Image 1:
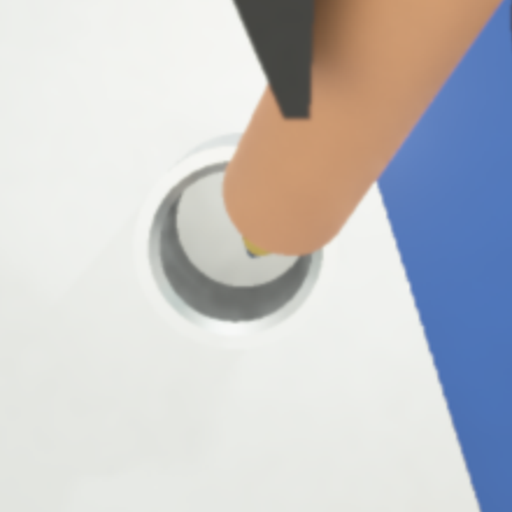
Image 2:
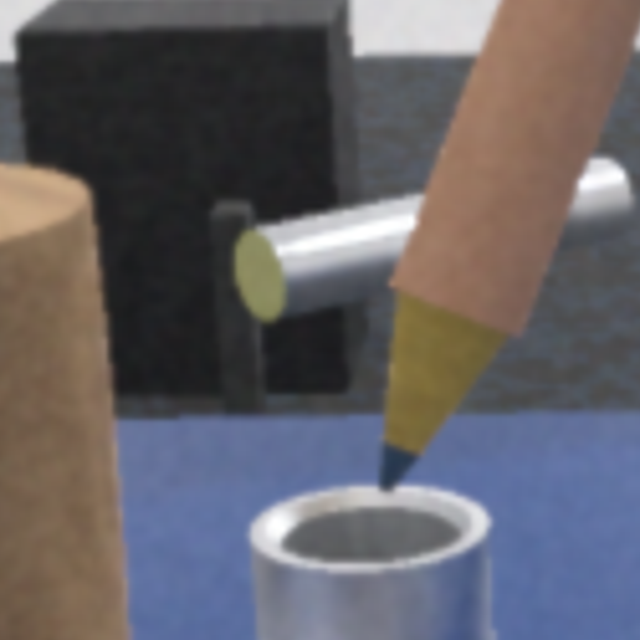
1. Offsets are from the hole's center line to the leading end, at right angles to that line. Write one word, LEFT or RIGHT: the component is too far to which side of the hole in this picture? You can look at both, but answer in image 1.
RIGHT

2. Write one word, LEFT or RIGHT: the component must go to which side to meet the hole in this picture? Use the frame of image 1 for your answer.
LEFT

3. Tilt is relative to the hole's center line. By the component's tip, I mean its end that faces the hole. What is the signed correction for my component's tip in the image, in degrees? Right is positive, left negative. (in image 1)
12°

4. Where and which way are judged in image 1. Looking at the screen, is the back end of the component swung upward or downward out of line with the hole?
upward

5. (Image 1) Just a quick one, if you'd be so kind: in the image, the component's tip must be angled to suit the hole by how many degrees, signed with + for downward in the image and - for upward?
-25°
